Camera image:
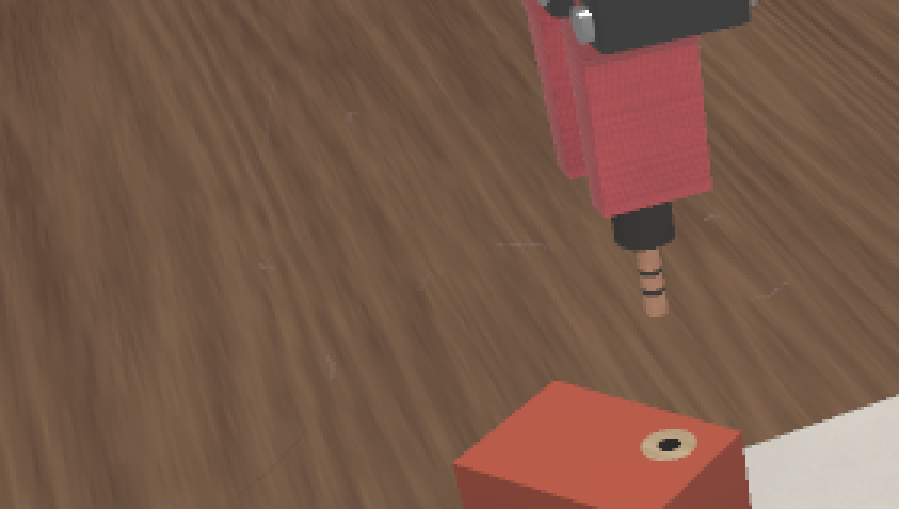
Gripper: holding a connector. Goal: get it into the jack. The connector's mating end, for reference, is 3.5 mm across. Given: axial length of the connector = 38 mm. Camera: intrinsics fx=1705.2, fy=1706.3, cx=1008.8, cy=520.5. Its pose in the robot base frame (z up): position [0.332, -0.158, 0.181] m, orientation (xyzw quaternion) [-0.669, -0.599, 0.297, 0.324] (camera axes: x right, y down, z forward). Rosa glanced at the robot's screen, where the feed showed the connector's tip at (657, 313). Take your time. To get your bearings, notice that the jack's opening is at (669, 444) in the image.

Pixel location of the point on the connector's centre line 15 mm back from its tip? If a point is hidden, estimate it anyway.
(644, 230)
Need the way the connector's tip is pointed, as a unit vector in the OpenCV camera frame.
[0.01, 0.79, 0.61]
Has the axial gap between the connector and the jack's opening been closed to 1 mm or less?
No
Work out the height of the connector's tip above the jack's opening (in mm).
22.3 mm
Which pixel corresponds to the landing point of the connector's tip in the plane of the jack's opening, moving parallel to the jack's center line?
(675, 427)
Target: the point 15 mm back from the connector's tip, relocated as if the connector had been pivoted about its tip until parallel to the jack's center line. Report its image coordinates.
(644, 230)
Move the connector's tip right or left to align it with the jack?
Left
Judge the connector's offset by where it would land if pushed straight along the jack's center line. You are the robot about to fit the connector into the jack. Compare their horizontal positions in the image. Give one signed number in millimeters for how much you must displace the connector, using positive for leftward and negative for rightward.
+1.4 mm
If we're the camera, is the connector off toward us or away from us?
away from us
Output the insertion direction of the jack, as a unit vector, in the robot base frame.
[0.00, 0.00, -1.00]
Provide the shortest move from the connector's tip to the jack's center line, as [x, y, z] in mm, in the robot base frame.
[5.1, -0.7, 0.0]
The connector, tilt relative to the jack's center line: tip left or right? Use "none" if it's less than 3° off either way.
none
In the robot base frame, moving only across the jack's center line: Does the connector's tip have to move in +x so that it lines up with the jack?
Yes
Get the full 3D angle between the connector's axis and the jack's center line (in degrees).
0°
